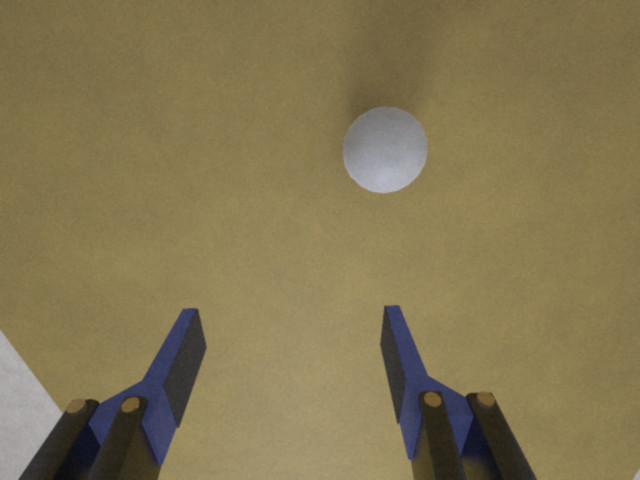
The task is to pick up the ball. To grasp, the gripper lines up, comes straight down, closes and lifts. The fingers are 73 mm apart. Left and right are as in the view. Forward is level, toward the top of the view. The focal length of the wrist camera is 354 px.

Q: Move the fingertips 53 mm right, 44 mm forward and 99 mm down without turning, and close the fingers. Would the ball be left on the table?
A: No
